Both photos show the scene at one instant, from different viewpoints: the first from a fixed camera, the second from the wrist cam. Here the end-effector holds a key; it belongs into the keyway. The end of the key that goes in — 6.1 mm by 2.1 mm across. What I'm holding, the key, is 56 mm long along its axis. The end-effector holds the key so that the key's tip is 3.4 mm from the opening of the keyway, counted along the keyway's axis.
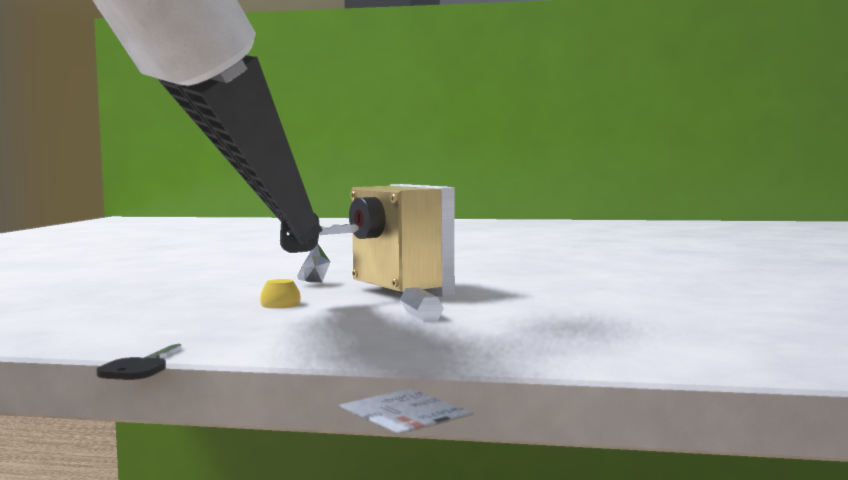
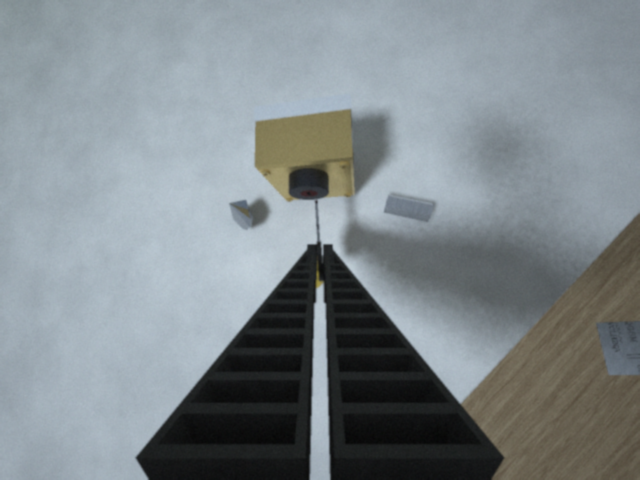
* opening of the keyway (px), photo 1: (358, 218)
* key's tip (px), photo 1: (357, 227)
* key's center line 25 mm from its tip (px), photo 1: (324, 229)
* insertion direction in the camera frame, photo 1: [0.82, -0.07, 0.57]
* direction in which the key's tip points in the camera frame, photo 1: [0.79, -0.07, 0.60]
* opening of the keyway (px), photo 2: (309, 193)
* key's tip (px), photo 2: (316, 200)
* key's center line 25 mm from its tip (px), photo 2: (318, 235)
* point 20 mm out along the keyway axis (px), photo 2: (309, 222)
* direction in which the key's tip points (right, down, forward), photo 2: [-0.06, -0.98, 0.17]
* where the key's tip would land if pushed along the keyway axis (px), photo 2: (316, 195)
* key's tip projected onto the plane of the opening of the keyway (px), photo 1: (362, 227)

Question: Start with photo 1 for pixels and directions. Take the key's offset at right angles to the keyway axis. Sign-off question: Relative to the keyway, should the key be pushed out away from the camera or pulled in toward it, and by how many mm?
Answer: Out away from the camera, 3 mm

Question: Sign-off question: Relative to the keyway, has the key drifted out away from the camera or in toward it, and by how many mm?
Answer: In toward the camera, 3 mm

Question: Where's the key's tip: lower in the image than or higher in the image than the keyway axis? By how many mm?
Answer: 6 mm lower

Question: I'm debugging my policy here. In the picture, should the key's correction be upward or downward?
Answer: Upward

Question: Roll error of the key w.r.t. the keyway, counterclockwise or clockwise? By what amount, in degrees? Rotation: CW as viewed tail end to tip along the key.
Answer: Hard to tell from this view: somewhere between 30° clockwise and 2° clockwise. I'd look again from closer, or from another side.

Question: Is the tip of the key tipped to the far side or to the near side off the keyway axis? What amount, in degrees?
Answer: 2° to the far side

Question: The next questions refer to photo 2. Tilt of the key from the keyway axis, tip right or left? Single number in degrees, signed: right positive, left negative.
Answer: -2

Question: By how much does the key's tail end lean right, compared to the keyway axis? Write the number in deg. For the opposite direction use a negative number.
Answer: 2
